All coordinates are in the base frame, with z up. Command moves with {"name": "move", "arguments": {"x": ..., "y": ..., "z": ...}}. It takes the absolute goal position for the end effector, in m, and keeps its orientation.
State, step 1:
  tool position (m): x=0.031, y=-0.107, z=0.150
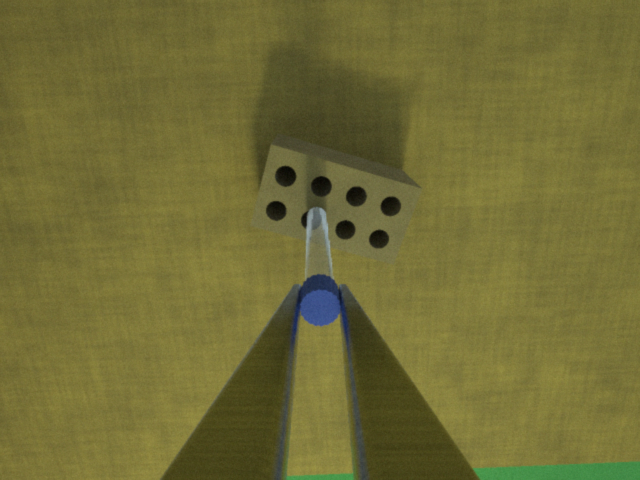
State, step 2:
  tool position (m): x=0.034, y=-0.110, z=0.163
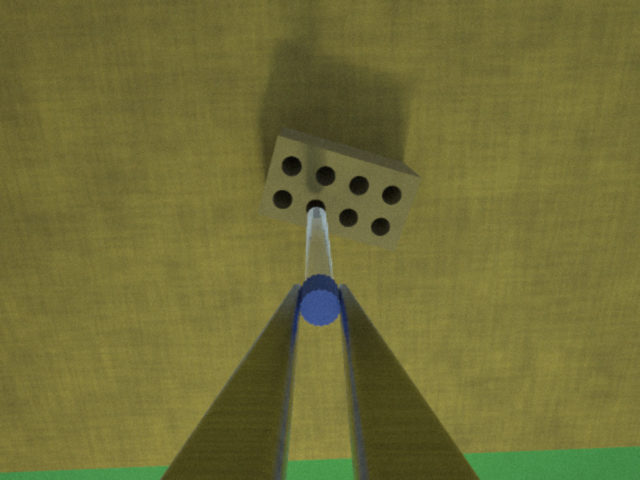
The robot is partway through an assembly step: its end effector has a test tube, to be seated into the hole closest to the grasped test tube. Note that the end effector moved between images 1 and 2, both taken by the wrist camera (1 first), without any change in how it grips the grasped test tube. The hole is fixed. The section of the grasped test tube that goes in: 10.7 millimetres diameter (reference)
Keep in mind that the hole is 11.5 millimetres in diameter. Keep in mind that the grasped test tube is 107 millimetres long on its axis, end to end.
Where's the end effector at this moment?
x=0.034, y=-0.110, z=0.163
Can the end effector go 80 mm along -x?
{"name": "move", "arguments": {"x": -0.046, "y": -0.110, "z": 0.163}}
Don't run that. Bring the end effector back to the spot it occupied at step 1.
{"name": "move", "arguments": {"x": 0.031, "y": -0.107, "z": 0.150}}
